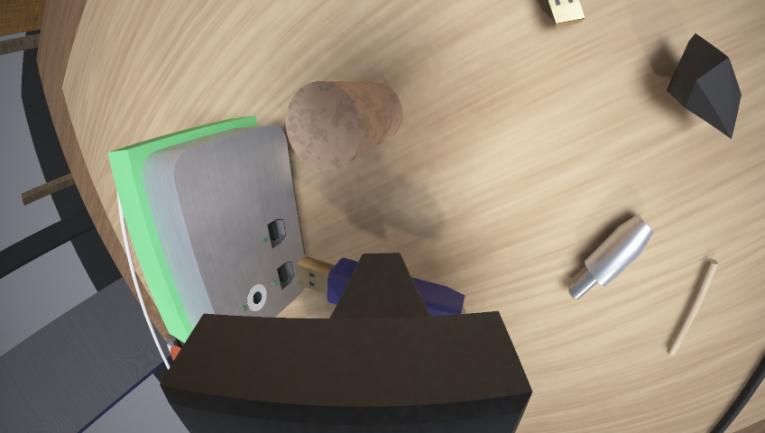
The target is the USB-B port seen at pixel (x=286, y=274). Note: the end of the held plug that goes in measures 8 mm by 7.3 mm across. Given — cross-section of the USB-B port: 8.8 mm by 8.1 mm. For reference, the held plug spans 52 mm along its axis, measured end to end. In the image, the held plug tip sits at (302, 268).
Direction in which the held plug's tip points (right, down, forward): [-0.94, -0.24, 0.24]
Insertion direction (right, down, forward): [-0.91, -0.10, 0.39]
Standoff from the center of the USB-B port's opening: 15.9 mm
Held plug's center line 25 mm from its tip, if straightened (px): (370, 282)
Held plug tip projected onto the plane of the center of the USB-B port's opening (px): (267, 260)
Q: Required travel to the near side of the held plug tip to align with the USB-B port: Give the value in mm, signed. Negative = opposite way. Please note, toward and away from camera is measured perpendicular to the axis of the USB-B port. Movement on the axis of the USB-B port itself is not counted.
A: -12.8
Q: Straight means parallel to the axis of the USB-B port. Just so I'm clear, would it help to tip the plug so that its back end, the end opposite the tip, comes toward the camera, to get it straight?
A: Yes
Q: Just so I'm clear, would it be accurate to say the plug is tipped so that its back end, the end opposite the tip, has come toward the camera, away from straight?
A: No
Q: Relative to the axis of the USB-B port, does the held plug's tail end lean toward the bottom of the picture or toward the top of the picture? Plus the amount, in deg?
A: 5.5° down
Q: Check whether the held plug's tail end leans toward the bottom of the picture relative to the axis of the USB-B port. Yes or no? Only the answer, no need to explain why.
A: Yes
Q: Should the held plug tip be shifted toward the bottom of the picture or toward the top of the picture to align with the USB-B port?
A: Down
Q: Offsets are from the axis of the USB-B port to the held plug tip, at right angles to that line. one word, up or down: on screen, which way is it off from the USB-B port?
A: up
